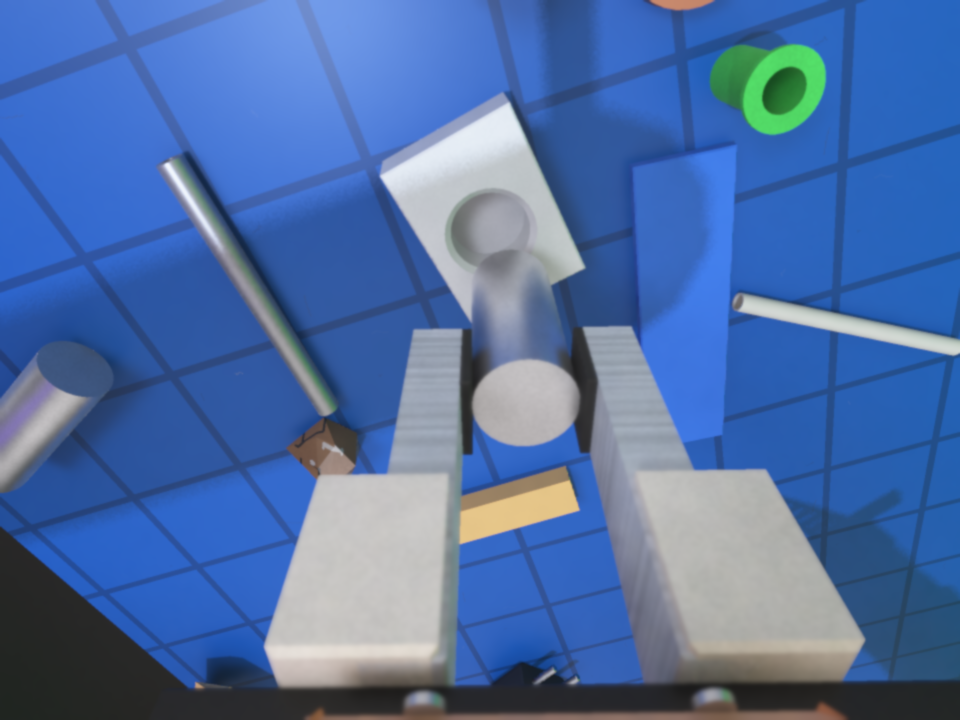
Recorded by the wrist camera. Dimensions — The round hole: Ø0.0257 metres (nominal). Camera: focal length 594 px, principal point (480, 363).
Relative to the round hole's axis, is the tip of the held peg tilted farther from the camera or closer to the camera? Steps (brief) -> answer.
Tip at (510, 286)
50 mm back along its center line: (522, 374)
If it were straight, that would be at (535, 376)
The difference has a component of 5.3 px closer to the camera
At about 3.27 px/mm, that's 5.3 / 3.27 = 1.6 mm
Its rear end leans asin(1.6 / 50) = 2° that way, so its tip points farther from the camera
=> Farther

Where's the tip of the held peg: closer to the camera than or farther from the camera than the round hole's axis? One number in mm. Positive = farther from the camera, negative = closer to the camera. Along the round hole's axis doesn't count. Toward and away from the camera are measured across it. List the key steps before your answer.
Tip at (510, 286), round hole at (491, 234)
Gap along the axis ≈ 10.6 mm
Pushed straight in, it lands at (506, 272)
Its miss has a component of 40.3 px farther from the camera
Scale that way ≈ 2.84 px/mm
Offset = 40.3 / 2.84 = 14.2 mm
=> 14.2

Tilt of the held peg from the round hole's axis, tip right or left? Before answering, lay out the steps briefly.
Tip at (510, 286)
50 mm back along its center line: (522, 374)
If it were straight, that would be at (535, 376)
The difference has a component of 12.5 px left
At about 4.06 px/mm, that's 12.5 / 4.06 = 3.1 mm
Its rear end leans asin(3.1 / 50) = 4° that way, so its tip points right
=> Right
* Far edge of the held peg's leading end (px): (519, 319)
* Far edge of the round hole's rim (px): (501, 269)
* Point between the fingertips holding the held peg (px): (521, 362)
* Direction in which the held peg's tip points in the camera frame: [-0.02, -0.54, 0.84]
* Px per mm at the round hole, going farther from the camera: 3.0
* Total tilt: 4°
